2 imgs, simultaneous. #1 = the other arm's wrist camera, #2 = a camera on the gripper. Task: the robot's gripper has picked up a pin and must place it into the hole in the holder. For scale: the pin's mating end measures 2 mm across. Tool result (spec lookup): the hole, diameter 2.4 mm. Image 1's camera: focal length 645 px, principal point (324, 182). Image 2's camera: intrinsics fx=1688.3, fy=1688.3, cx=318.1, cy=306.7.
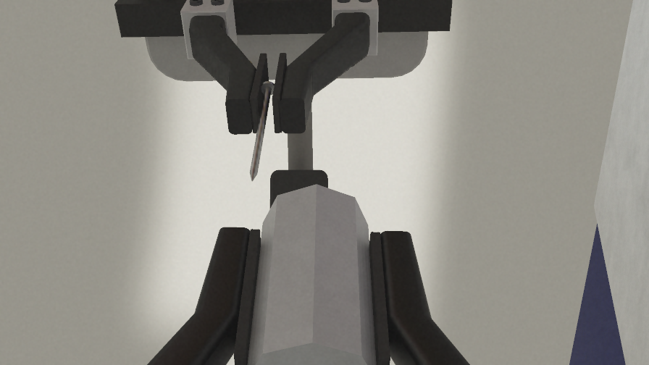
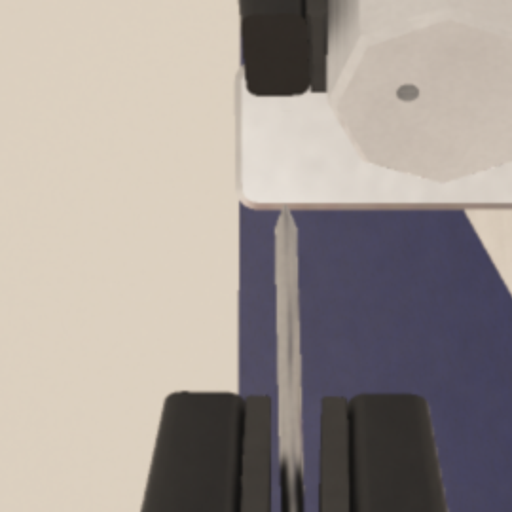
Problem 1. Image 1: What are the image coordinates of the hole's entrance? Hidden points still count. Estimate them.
(298, 226)
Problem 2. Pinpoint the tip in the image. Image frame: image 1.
(252, 181)
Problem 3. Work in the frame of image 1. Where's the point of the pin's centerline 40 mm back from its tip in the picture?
(268, 89)
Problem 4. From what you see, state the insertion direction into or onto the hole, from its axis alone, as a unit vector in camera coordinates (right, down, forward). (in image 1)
[-0.01, 0.65, -0.76]
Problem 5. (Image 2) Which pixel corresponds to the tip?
(285, 205)
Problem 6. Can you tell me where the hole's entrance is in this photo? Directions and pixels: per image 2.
(407, 92)
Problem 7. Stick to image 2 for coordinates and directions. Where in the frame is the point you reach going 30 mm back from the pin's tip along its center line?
(291, 463)
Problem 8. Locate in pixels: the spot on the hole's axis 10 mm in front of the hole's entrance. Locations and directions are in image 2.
(411, 160)
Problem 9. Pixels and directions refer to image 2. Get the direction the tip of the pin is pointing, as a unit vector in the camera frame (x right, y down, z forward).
[-0.03, -0.78, 0.62]
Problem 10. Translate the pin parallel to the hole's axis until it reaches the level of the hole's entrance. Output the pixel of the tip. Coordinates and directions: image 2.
(287, 98)
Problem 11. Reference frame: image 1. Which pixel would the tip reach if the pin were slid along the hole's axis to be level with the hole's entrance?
(246, 223)
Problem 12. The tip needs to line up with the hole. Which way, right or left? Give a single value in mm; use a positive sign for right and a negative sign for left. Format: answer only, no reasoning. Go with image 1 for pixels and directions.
12.5
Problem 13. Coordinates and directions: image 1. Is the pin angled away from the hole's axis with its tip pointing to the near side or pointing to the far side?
Far side
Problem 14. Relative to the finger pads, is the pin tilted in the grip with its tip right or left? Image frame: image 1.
Left
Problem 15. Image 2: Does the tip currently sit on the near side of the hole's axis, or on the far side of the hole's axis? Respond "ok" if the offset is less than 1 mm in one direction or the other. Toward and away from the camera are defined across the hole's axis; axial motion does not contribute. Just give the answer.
ok
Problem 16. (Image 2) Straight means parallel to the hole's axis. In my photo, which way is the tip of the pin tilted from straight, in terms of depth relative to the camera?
Toward the camera
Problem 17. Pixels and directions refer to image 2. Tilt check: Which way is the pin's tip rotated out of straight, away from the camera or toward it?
The tip is rotated 3° toward the camera.
